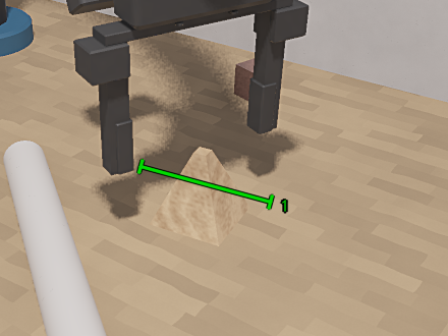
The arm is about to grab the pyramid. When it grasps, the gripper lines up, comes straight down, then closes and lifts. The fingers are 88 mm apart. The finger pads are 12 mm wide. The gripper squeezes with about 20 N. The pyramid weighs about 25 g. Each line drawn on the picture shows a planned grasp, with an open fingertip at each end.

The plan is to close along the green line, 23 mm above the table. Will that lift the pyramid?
Yes.
